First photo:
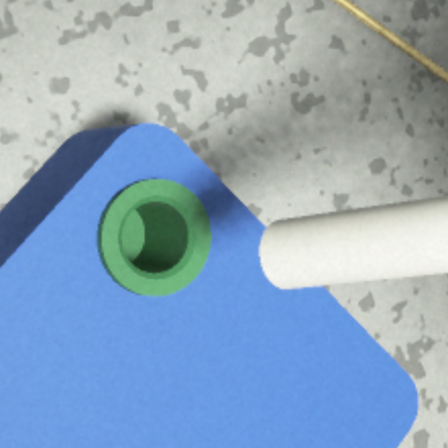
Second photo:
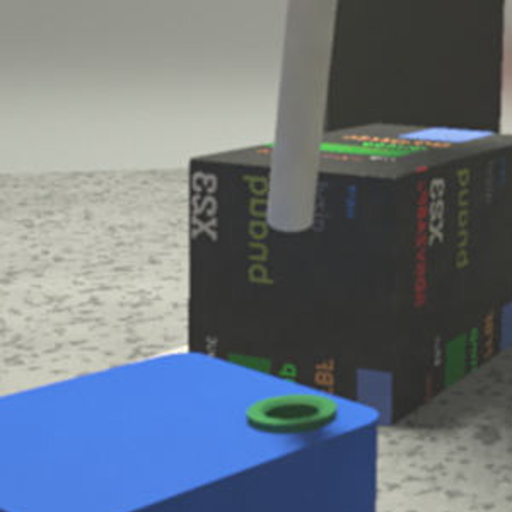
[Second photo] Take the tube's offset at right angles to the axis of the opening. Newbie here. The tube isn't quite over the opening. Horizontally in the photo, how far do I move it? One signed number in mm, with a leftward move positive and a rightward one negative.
-1 mm
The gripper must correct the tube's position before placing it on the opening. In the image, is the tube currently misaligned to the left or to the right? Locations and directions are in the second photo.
To the left
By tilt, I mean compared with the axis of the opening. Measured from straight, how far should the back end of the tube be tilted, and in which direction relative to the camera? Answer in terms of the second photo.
20°, away from the camera
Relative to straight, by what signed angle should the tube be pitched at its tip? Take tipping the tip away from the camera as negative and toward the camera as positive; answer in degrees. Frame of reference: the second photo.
+20°
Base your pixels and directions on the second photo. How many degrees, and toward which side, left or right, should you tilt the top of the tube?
4 degrees, left
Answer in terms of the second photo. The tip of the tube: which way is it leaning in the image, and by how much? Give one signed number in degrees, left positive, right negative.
4°
